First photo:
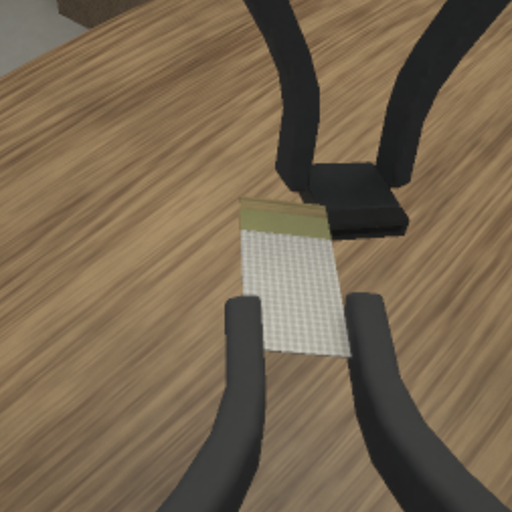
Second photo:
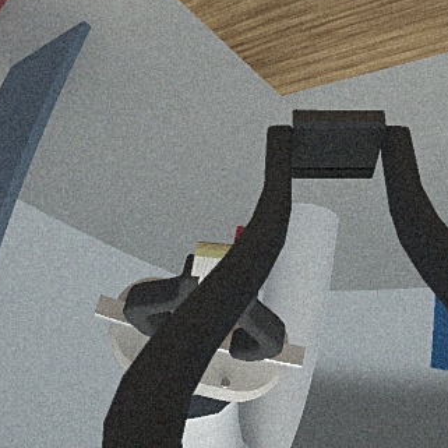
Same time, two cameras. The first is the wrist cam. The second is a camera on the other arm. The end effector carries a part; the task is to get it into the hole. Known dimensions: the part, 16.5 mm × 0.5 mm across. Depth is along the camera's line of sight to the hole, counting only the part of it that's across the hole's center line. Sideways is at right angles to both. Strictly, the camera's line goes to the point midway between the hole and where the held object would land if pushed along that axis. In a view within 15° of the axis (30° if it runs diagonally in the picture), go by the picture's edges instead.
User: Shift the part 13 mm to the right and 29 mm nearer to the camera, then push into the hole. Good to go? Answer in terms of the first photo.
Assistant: Not yet. That move goes the wrong way. Swing the part's back end 11° to the right and 8° further from the camera, pivoting on its leading end. Shift the part 13 mm to the right and 29 mm further from the camera. Then slide it straight in.
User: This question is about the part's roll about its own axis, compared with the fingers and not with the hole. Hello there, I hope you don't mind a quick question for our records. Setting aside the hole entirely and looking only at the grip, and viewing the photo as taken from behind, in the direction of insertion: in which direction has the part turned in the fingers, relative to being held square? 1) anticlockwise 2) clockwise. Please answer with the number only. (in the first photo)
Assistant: 2
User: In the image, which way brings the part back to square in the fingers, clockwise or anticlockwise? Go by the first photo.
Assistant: anticlockwise
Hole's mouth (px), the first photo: [367, 231]
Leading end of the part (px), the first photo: [282, 201]
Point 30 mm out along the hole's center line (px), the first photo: [422, 329]
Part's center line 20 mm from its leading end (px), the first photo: [290, 273]
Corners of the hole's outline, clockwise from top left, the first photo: [333, 231], [402, 226], [400, 232], [331, 236]
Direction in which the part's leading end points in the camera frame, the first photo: [-0.01, -0.67, 0.74]
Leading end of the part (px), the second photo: [229, 245]
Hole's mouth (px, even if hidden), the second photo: [332, 170]
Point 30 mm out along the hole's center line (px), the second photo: [324, 219]
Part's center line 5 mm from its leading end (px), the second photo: [226, 251]
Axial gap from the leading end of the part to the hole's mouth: 9 mm
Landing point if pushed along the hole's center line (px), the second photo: [225, 231]
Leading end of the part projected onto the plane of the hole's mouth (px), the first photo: [268, 172]
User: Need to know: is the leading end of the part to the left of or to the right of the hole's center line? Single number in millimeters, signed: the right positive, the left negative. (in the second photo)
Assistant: -28
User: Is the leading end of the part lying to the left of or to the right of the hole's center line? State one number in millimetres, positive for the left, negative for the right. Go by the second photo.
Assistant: 28
